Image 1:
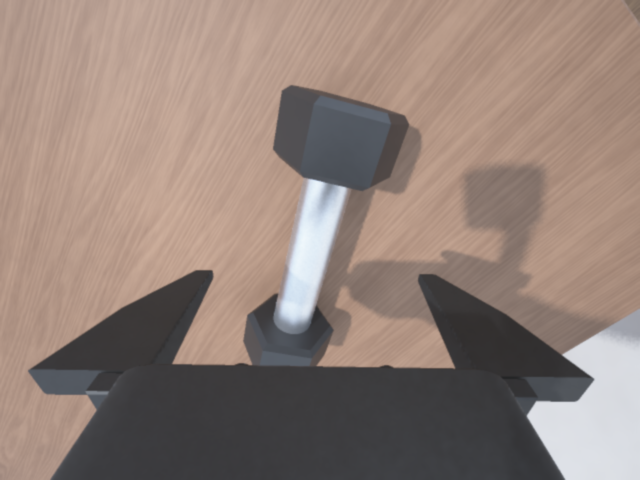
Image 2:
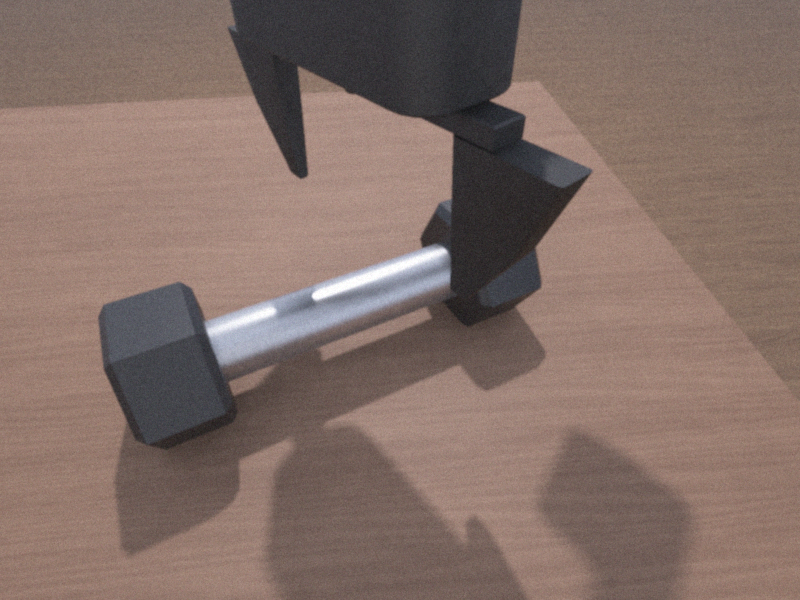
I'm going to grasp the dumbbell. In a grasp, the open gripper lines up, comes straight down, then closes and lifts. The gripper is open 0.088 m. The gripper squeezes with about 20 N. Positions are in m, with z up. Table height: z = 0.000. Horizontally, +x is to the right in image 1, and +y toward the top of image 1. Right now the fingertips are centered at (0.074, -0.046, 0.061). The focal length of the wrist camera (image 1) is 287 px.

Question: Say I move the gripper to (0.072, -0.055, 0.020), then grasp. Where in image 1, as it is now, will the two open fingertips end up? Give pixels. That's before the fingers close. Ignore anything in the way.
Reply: (236, 243) and (390, 246)

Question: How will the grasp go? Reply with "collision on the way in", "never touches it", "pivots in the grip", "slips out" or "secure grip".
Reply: secure grip
